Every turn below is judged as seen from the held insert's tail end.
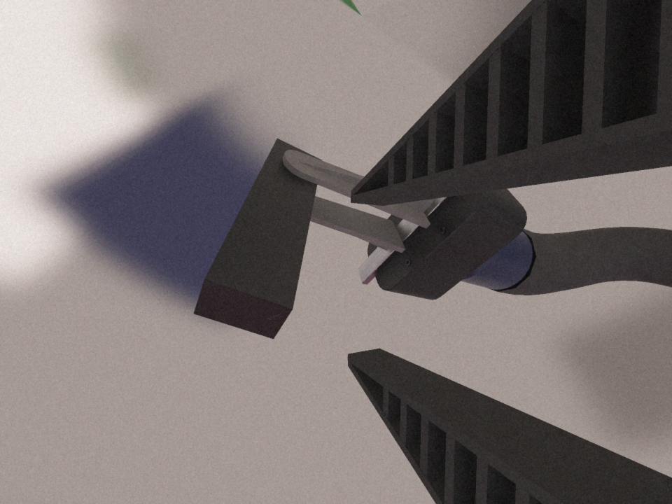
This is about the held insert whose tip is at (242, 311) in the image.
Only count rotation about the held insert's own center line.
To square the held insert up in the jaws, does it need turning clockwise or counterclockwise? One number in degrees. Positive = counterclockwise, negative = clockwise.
5
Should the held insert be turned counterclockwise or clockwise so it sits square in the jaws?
Counterclockwise
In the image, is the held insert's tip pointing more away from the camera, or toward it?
Toward
